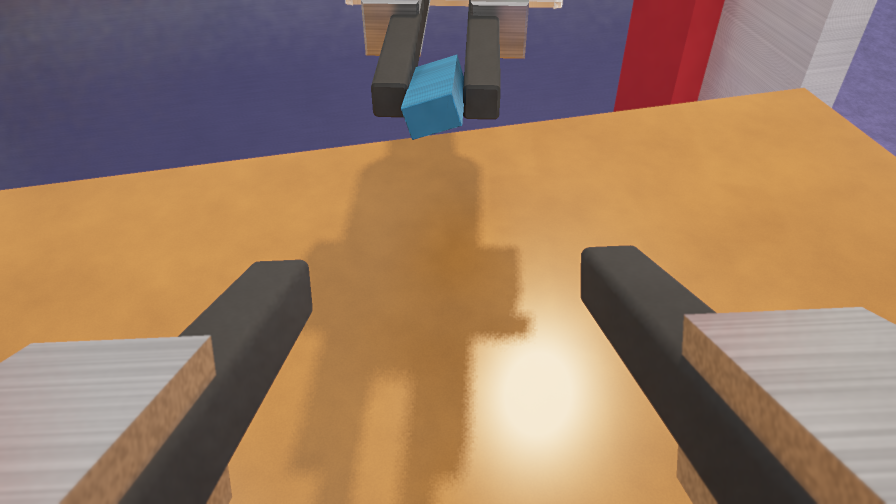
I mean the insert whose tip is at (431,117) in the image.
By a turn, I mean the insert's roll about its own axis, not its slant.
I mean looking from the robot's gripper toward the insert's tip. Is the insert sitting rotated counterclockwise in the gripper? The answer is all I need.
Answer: no
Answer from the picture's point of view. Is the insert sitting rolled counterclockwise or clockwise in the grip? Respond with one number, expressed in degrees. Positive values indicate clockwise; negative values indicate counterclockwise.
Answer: -18
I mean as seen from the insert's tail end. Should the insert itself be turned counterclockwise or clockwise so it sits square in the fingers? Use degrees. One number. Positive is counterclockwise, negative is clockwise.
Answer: 18
